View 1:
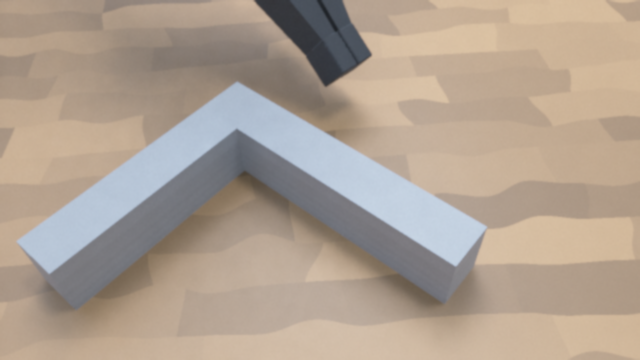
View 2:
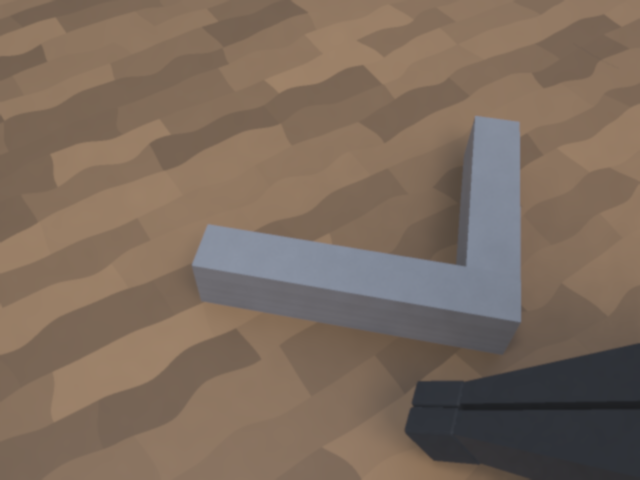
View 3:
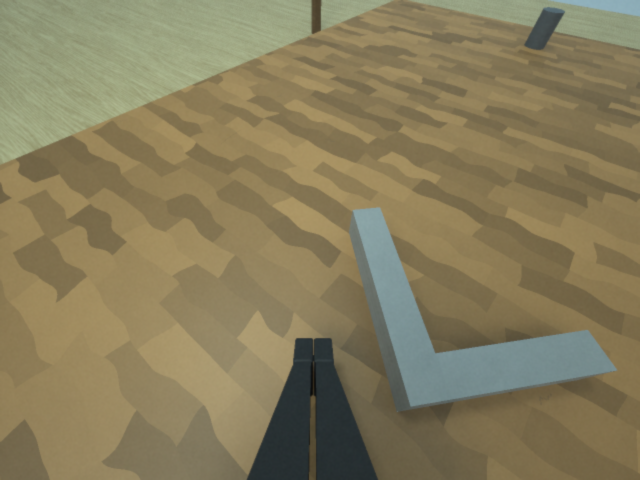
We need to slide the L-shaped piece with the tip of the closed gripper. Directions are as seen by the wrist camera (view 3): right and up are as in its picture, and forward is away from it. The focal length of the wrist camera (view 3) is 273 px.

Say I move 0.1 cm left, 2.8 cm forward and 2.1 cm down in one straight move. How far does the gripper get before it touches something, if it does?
About 1.2 cm

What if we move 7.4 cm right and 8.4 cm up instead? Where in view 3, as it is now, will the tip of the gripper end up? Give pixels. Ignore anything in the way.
[478, 168]
